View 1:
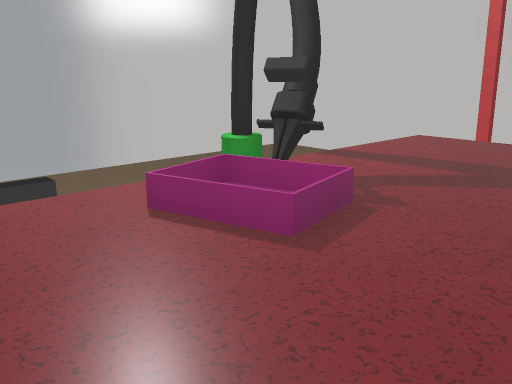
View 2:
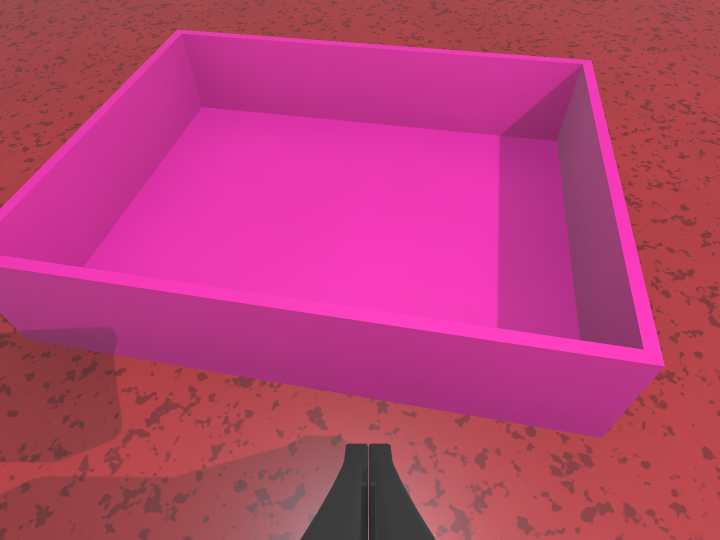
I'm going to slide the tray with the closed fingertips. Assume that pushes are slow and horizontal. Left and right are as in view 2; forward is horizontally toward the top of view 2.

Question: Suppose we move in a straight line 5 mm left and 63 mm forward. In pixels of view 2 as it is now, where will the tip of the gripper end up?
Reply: (351, 288)

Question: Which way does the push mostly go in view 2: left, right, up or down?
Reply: up

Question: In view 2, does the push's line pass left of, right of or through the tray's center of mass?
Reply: Through it

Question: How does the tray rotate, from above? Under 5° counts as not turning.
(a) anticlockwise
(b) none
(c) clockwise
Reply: b
